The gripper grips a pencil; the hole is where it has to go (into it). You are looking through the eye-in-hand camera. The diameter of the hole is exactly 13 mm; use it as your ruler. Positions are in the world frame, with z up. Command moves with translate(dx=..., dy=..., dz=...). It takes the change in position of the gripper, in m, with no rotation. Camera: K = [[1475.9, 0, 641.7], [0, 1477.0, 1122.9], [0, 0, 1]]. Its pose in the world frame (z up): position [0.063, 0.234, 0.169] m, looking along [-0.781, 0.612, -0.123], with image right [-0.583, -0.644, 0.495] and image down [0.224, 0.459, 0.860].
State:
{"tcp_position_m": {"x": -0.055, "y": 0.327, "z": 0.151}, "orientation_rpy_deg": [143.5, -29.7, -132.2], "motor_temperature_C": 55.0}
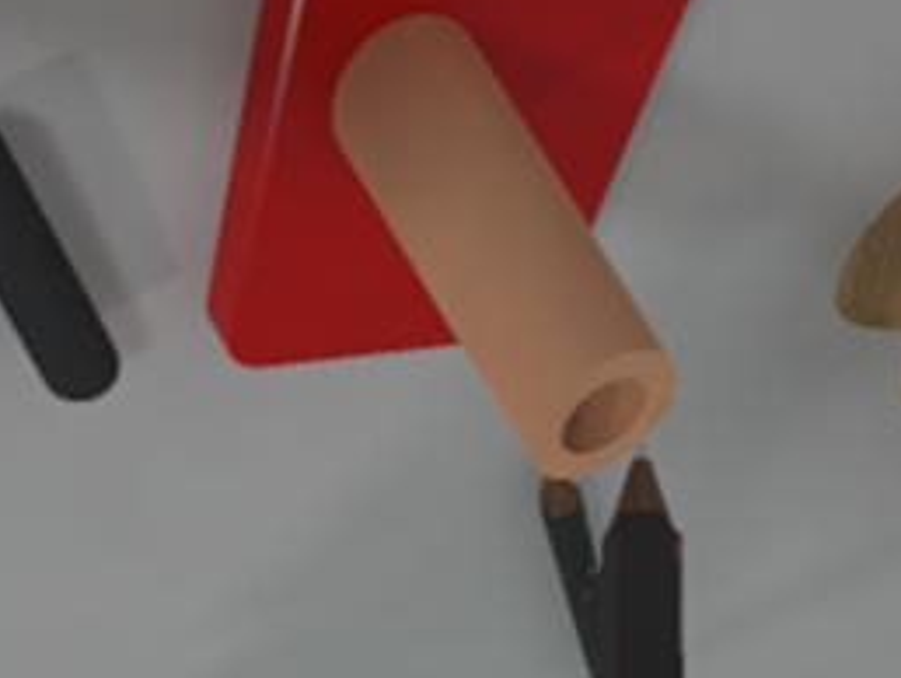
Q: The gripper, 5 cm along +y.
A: translate(dx=0.000, dy=0.050, dz=0.000)
